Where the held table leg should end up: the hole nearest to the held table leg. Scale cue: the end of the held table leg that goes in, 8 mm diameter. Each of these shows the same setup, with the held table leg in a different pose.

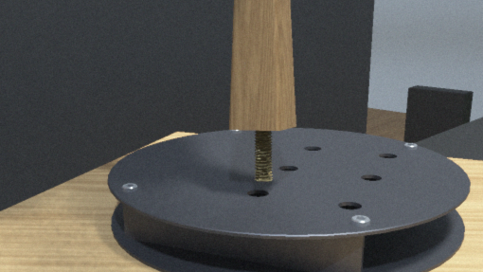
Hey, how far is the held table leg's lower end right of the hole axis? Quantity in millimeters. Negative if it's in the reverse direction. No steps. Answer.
2
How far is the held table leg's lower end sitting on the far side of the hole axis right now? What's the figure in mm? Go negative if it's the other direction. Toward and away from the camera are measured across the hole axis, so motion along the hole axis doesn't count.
0
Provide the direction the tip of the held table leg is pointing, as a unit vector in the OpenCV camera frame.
[0.02, 0.98, 0.19]

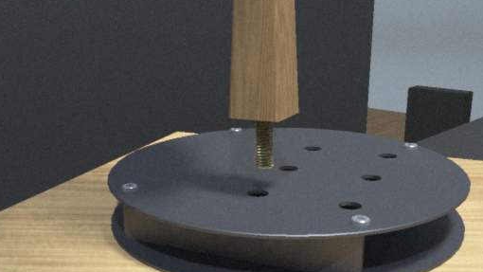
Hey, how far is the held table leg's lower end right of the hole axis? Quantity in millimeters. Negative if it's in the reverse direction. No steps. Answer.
3
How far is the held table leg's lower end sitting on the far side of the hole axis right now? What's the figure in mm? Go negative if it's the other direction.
1
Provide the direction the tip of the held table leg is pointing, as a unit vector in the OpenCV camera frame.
[0.03, 0.95, 0.31]

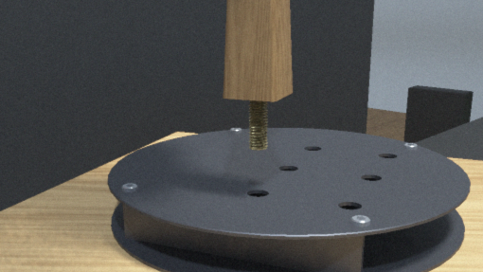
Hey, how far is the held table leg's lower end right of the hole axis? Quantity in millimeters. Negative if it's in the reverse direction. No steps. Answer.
0
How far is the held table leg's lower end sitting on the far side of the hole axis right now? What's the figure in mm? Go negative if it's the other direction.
0
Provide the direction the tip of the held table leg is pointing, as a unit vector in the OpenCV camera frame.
[0.02, 0.94, 0.33]

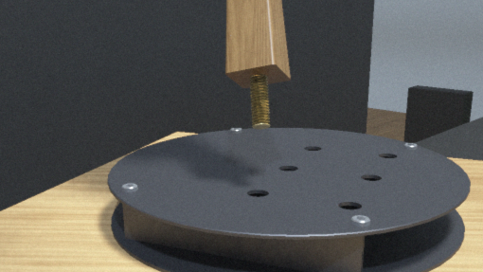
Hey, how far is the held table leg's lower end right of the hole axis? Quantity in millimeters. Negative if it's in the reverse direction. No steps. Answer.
1
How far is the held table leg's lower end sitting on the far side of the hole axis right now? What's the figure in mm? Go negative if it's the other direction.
6
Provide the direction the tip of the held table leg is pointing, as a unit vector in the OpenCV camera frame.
[0.04, 0.99, -0.16]

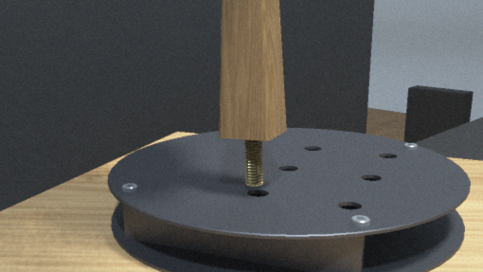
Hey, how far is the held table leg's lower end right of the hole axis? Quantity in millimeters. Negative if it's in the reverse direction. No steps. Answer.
-2
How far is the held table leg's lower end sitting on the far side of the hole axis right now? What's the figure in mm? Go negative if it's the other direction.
3
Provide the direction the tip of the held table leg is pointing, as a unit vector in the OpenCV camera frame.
[0.04, 0.95, 0.30]

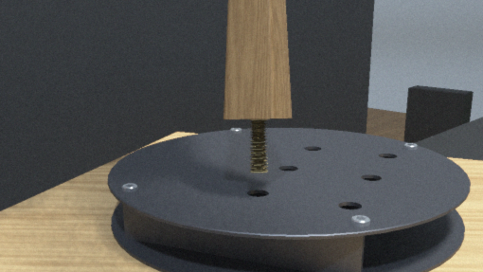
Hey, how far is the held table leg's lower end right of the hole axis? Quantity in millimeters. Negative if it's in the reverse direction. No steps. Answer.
0
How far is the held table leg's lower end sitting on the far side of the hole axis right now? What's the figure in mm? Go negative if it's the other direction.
-4
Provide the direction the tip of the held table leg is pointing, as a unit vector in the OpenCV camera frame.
[0.02, 0.99, 0.12]
